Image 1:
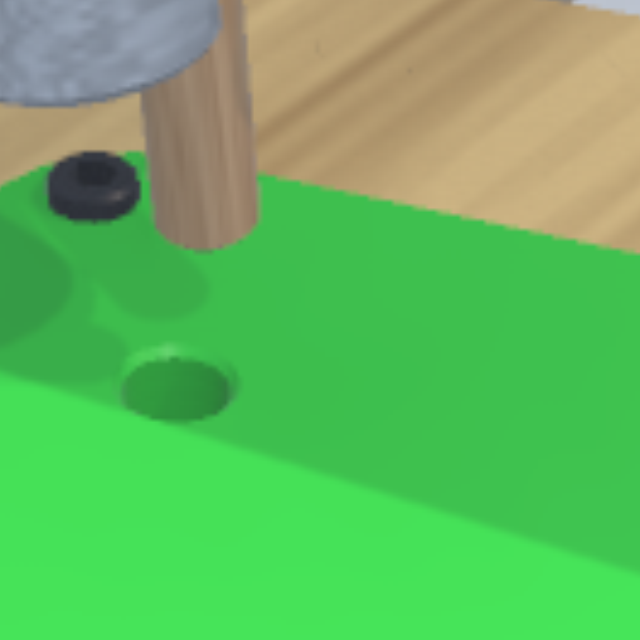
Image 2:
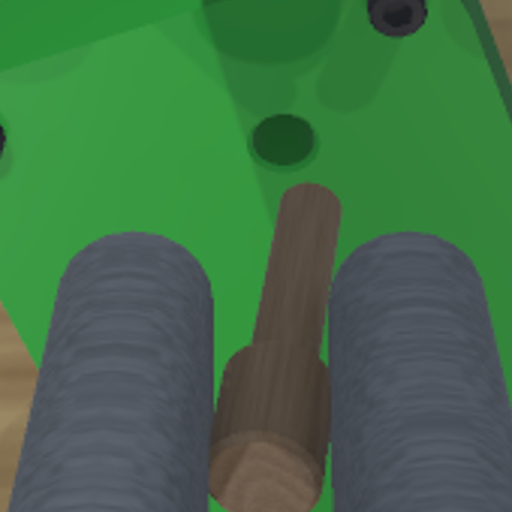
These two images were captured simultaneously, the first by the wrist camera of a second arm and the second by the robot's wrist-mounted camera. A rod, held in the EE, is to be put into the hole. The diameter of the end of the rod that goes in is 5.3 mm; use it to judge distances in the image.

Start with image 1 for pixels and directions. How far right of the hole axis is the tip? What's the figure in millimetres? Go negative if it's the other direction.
1.4

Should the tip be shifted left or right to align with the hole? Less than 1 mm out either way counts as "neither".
left

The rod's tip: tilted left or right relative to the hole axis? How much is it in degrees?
right, 5°

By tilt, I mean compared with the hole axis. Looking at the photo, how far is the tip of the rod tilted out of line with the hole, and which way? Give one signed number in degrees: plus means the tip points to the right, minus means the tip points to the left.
5°

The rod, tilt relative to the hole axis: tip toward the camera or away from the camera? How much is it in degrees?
away, 6°

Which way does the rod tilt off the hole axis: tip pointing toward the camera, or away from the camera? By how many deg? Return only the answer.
away, 6°

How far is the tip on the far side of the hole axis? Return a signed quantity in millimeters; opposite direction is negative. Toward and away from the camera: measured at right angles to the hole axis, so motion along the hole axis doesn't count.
1.8

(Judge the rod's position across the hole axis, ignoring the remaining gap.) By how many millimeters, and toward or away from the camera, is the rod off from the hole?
1.8 mm away from the camera.
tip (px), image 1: [207, 225]
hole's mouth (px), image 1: [176, 383]
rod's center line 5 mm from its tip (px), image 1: [200, 144]
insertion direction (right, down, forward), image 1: [0.02, 0.80, 0.60]
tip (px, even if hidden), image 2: [311, 203]
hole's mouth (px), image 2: [283, 143]
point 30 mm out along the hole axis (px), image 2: [286, 394]
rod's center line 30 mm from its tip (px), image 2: [262, 478]
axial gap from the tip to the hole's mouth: 8.3 mm
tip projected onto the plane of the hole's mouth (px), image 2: [309, 142]
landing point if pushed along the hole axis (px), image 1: [205, 362]

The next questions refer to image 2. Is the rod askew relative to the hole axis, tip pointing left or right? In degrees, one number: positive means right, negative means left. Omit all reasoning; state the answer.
8

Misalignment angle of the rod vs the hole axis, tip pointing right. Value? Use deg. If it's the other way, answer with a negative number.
8
